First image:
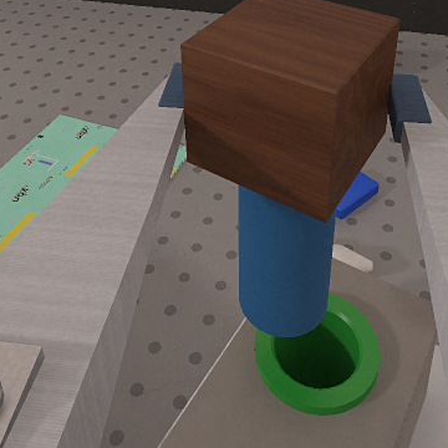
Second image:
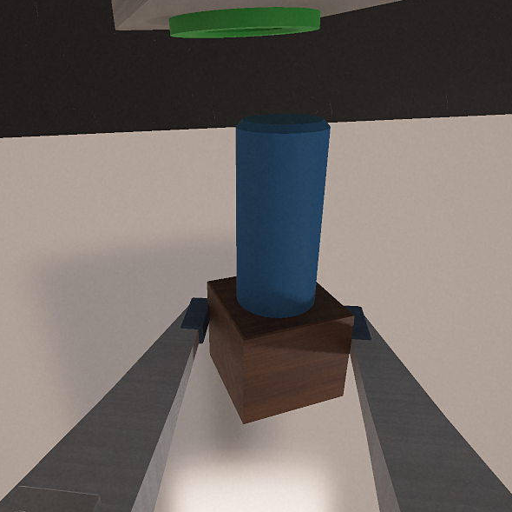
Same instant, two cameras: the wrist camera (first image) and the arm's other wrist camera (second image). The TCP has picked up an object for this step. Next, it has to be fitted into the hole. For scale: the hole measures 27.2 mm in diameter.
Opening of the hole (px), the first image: (316, 343)
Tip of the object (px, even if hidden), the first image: (282, 300)
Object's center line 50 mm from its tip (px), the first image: (288, 172)
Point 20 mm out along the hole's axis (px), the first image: (318, 301)
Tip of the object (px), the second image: (282, 118)
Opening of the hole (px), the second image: (244, 32)
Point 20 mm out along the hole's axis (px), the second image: (245, 111)
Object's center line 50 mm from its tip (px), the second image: (276, 275)
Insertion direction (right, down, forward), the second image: [-0.04, -0.90, -0.43]
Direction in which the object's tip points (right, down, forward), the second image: [-0.02, -0.90, -0.44]
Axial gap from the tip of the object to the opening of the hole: 21.8 mm
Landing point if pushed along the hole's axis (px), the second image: (284, 30)
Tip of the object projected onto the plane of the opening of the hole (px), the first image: (282, 347)
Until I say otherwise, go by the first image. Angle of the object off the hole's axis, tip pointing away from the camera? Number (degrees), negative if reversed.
0
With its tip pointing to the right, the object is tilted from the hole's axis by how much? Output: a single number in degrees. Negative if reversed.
-1
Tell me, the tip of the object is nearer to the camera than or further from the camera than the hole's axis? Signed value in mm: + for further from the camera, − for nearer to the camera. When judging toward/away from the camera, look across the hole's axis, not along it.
-2.3
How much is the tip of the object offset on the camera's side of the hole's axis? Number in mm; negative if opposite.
2.3
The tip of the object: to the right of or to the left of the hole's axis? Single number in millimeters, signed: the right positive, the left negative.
-10.6
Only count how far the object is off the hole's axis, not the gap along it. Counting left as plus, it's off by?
10.6 mm
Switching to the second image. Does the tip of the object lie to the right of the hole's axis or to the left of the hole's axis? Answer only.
Right
